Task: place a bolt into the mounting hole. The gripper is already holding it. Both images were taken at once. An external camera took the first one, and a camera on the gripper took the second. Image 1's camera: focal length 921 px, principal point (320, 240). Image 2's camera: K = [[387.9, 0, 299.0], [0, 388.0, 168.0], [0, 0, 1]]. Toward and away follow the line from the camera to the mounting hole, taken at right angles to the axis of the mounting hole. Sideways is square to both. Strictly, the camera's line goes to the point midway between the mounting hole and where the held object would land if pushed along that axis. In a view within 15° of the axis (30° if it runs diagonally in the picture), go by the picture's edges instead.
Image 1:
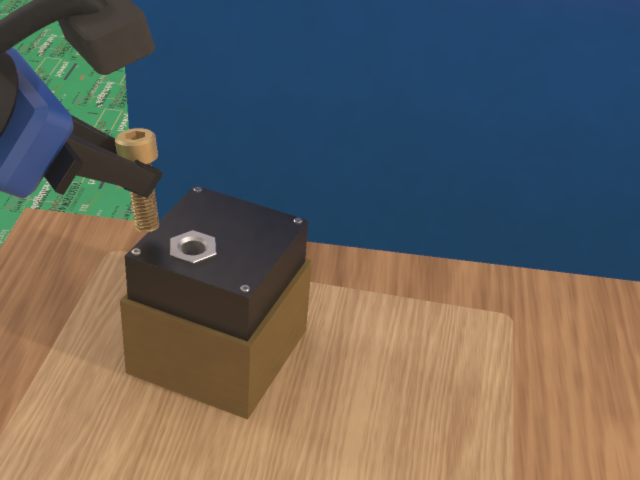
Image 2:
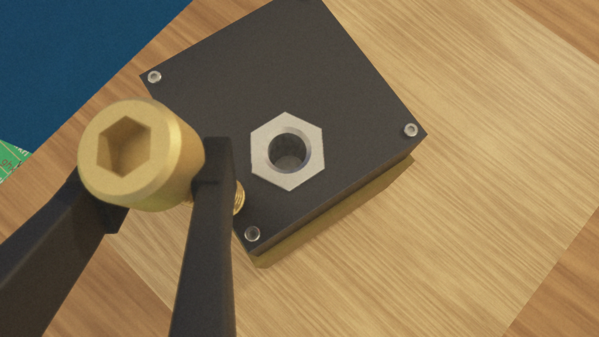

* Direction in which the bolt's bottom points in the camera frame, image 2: [0.16, 0.24, 0.96]
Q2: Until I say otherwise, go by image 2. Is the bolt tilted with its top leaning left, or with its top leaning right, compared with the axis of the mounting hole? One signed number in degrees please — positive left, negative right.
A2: 8
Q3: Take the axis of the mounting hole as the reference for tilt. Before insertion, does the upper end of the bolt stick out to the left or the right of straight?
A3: left
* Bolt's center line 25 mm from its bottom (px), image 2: (198, 183)
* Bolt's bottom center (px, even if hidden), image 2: (225, 197)
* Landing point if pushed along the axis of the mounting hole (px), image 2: (229, 201)
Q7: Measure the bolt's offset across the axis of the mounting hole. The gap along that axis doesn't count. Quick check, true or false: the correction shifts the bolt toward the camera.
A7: False
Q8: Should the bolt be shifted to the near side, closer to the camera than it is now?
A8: No
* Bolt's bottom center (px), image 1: (147, 226)
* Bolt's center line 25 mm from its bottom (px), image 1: (142, 192)
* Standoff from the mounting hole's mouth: 7.7 mm
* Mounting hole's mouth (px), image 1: (193, 245)
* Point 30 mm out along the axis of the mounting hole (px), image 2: (284, 122)
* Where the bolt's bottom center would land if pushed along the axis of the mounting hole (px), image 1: (147, 236)
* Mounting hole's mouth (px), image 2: (286, 149)
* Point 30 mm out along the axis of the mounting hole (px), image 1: (192, 208)
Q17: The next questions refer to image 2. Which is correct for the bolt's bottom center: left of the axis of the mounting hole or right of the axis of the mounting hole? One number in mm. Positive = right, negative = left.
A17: -29.4
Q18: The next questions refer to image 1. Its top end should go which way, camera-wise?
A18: Toward the camera.
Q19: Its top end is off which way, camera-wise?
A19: Away from the camera.
